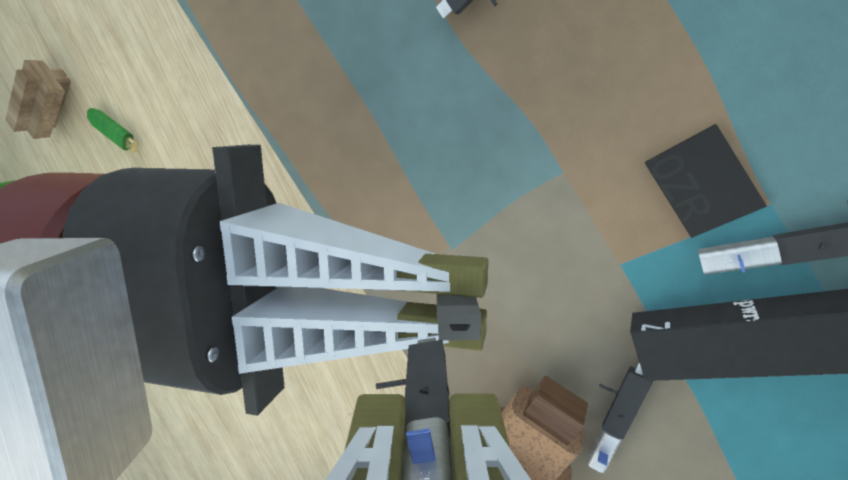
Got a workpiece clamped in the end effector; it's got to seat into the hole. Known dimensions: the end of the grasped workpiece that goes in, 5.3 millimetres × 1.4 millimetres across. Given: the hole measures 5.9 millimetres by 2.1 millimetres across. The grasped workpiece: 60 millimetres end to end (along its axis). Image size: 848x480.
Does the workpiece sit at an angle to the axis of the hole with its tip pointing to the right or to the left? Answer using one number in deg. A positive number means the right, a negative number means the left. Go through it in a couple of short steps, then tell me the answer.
Tip at (426, 340)
30 mm back along its center line: (427, 408)
If it were straight, that would be at (427, 408)
The difference has a component of 0.0 px to the right
At about 4.67 px/mm, that's 0.0 / 4.67 = 0.0 mm
Its back end leans asin(0.0 / 30) = 0° that way
Final answer: 0
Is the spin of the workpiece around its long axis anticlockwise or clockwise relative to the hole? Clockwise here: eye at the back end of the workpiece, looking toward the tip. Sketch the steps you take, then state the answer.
Across its tip, its midline runs from (417, 342) to (435, 339)
Matched to the hole, that would run from (417, 340) to (435, 340)
So it's rolled about 10° anticlockwise
Final answer: Anticlockwise
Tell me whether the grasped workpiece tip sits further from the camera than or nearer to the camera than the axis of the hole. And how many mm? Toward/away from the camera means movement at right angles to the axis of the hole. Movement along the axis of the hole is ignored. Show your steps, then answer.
Tip at (426, 340), hole at (459, 327)
Gap along the axis ≈ 0.2 mm
Pushed straight in, it lands at (426, 340)
Its miss has a component of 10.6 px further from the camera
Scale that way ≈ 3.27 px/mm
Offset = 10.6 / 3.27 = 3.2 mm
Final answer: 3.2 mm further
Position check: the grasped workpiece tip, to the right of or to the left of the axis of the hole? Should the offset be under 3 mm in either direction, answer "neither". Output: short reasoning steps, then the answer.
Tip at (426, 340), hole at (459, 327)
Gap along the axis ≈ 0.2 mm
Pushed straight in, it lands at (426, 340)
Its miss has a component of 33.9 px to the left
Scale that way ≈ 3.58 px/mm
Offset = 33.9 / 3.58 = 9.5 mm
Final answer: Left
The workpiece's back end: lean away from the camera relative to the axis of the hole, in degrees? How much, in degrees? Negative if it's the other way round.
0
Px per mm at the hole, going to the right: 3.6
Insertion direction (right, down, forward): [0.00, -0.25, 0.97]
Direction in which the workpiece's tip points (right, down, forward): [0.00, -0.25, 0.97]
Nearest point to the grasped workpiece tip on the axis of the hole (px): (459, 327)
